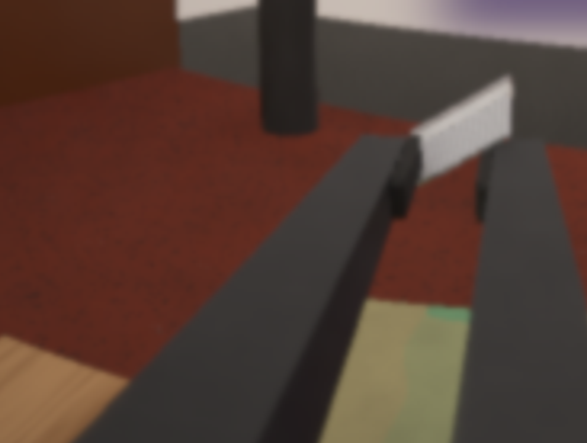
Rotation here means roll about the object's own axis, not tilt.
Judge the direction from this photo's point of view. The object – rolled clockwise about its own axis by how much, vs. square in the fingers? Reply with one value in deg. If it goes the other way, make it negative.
-32
